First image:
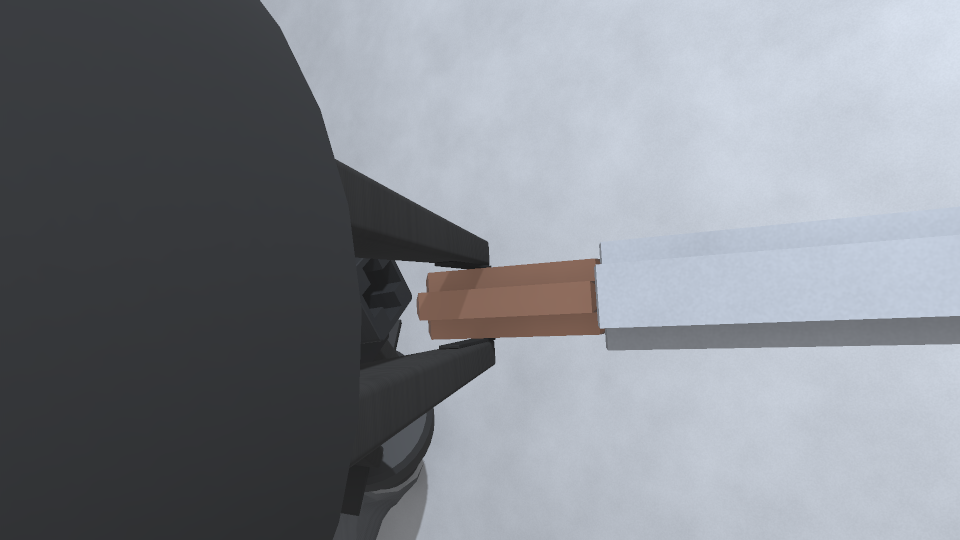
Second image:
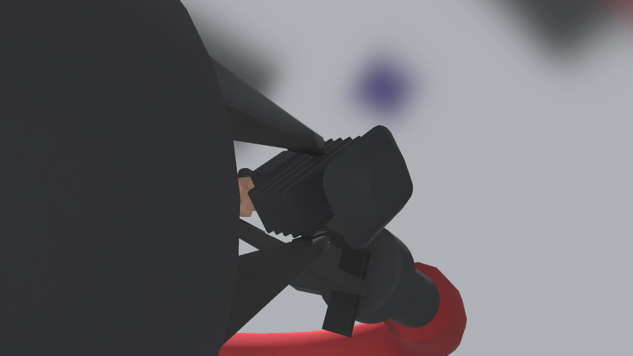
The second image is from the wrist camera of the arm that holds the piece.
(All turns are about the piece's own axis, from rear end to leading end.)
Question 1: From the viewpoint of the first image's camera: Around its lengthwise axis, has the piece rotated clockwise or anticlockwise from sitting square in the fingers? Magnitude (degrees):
Clockwise, 29°

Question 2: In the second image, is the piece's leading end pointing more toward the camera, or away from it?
Away

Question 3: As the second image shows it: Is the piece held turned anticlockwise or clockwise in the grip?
Anticlockwise

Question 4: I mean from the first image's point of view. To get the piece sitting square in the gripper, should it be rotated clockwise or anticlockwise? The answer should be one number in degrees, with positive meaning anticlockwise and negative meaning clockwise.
29
